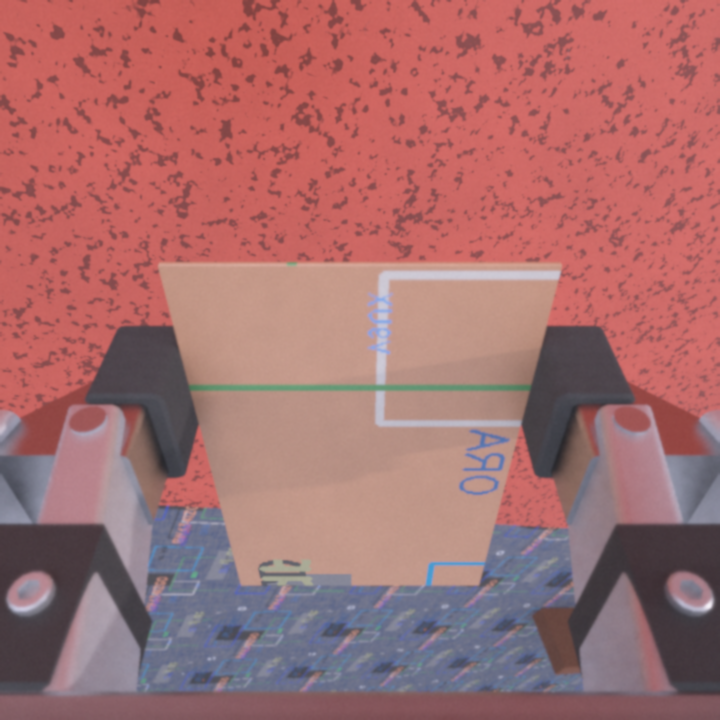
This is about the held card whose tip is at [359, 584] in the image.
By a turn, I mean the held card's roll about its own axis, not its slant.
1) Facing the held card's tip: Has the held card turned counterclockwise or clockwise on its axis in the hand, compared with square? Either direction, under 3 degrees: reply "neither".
neither
